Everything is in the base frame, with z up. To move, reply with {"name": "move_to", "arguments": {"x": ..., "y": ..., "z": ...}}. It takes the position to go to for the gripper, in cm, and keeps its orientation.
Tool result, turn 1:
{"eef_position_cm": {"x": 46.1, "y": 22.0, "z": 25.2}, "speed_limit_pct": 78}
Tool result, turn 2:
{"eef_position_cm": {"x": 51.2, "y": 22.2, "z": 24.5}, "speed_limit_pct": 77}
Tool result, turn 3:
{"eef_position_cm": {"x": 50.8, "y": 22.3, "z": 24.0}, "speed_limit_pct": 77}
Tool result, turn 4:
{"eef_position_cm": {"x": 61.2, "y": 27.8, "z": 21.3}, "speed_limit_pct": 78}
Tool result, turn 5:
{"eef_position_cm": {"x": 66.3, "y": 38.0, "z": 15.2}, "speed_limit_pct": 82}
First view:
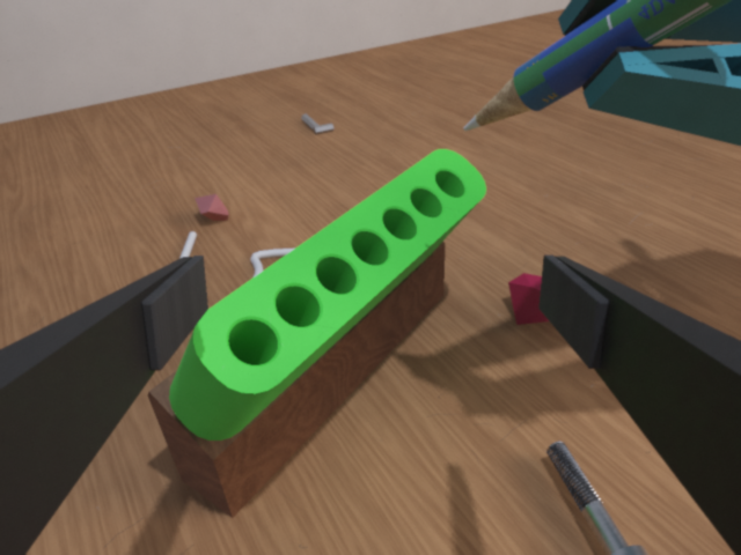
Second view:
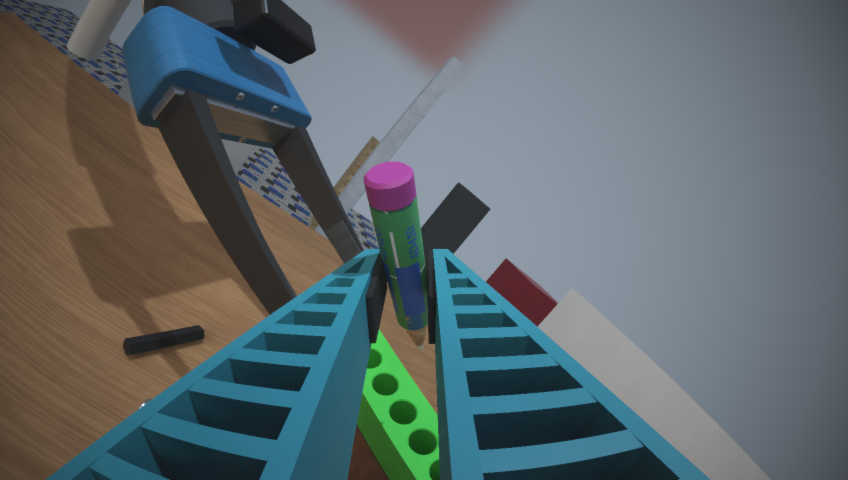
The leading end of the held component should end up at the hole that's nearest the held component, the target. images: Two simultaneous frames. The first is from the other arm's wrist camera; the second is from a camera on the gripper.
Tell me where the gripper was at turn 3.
{"x": 50.8, "y": 22.3, "z": 24.0}
